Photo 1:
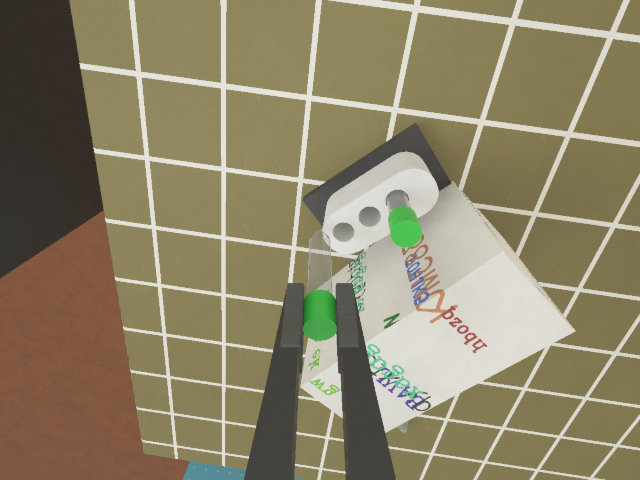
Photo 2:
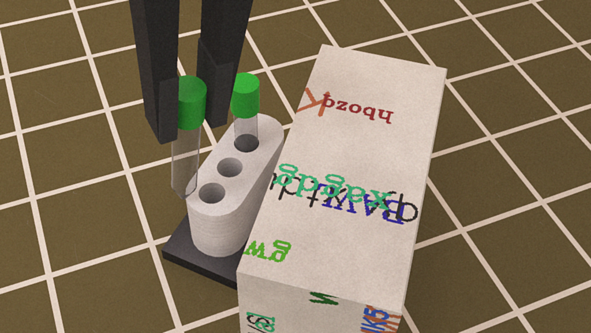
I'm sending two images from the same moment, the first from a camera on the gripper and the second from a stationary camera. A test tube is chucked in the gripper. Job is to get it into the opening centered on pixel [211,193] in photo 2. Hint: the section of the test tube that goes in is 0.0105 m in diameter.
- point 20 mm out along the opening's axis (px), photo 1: [342, 250]
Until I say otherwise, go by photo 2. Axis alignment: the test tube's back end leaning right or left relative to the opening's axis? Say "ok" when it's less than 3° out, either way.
right
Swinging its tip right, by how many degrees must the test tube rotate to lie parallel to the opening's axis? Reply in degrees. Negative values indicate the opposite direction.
6
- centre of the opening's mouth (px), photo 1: [343, 232]
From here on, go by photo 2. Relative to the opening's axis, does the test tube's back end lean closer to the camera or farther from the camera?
closer
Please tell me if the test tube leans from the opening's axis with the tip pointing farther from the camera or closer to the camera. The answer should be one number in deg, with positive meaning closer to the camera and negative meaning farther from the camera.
-5
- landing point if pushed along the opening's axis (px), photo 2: [184, 201]
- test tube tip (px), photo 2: [183, 197]
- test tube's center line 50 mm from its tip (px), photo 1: [319, 297]
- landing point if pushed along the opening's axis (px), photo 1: [320, 228]
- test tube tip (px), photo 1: [319, 231]
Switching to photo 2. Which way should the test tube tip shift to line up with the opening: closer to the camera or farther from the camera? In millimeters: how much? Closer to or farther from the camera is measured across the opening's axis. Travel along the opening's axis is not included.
farther, 2.4 mm
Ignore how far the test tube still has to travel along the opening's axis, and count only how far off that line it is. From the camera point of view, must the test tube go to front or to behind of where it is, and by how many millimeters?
To behind, 2.4 mm
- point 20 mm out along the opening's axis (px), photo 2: [208, 162]
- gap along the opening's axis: 3.0 mm
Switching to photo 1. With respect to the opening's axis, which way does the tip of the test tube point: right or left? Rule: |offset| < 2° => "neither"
left
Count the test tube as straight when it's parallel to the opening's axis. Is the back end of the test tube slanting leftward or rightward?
It slants rightward.
